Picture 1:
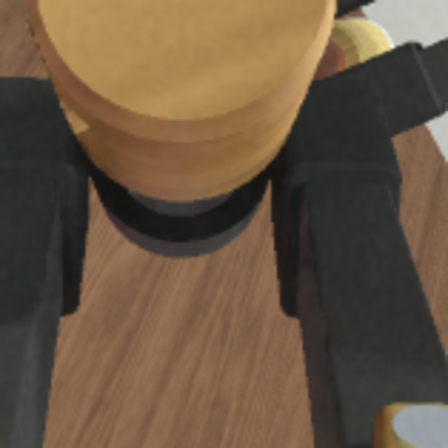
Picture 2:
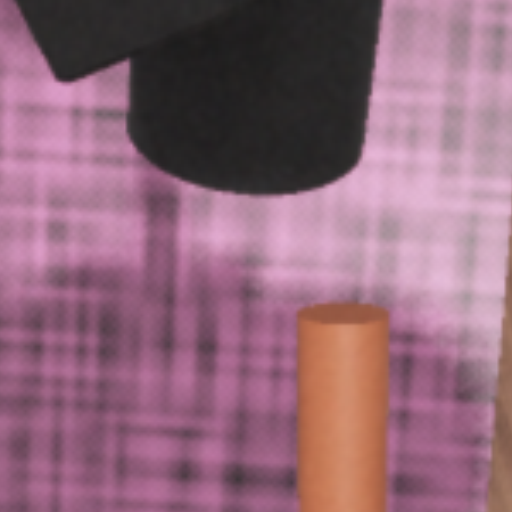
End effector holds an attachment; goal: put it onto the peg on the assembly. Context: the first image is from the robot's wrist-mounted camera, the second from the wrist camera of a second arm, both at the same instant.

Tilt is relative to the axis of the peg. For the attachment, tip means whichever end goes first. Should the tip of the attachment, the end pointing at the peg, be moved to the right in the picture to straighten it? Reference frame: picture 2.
Yes
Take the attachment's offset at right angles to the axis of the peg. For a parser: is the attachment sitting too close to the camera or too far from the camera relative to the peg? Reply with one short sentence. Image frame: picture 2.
It is too far from the camera.
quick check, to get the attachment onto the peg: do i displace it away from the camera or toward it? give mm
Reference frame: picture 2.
toward the camera, 7.4 mm
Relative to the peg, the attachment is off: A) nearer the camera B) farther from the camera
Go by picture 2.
B
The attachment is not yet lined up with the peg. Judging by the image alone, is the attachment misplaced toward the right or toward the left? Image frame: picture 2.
Toward the left
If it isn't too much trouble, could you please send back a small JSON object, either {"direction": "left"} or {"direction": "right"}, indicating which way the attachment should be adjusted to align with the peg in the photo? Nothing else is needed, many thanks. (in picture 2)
{"direction": "right"}
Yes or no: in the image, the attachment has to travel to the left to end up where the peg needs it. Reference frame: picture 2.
No
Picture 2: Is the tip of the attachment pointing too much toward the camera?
No
